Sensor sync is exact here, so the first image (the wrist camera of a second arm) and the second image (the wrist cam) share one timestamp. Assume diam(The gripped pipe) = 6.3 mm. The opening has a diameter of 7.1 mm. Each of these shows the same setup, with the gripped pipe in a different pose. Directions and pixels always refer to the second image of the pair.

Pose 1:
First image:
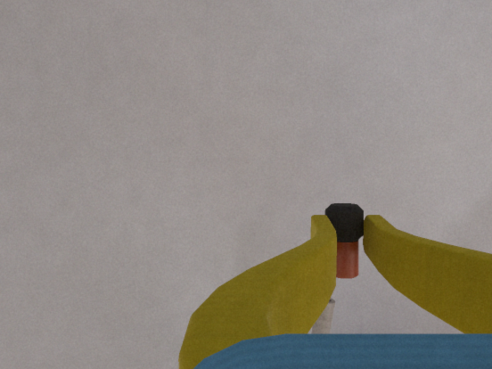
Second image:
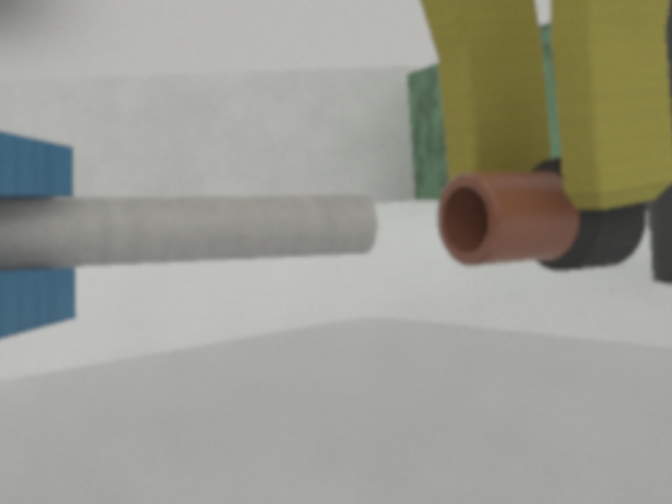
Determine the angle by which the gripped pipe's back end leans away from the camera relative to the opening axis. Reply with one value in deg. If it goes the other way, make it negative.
10
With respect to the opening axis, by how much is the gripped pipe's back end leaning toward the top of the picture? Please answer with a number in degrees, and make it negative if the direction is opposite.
1
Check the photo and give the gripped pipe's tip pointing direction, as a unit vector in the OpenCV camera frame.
[0.86, -0.01, 0.51]

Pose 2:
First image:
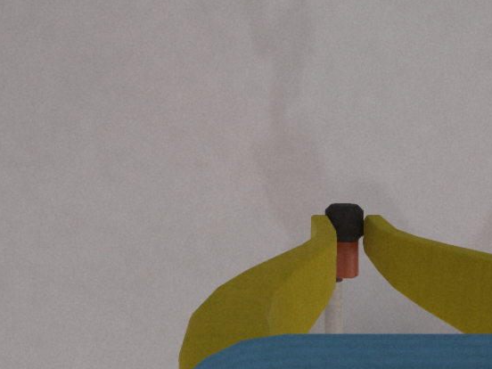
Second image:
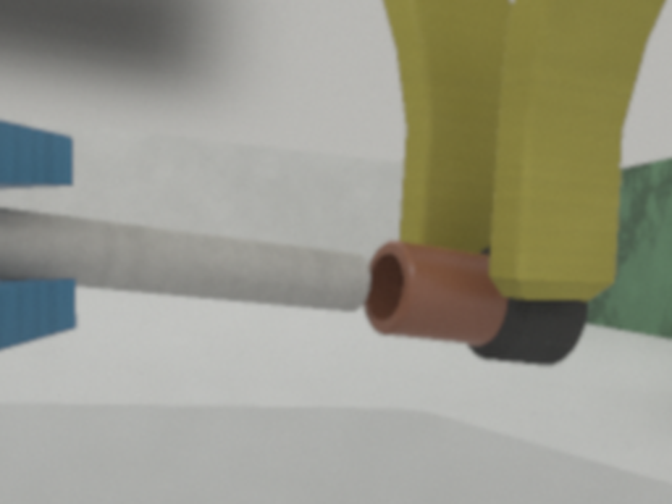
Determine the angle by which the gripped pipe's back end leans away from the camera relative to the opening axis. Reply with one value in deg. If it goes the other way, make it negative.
-1
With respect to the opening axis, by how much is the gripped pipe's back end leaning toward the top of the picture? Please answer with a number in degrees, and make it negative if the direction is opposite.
-1
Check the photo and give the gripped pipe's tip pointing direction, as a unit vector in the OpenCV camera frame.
[0.82, 0.14, 0.55]
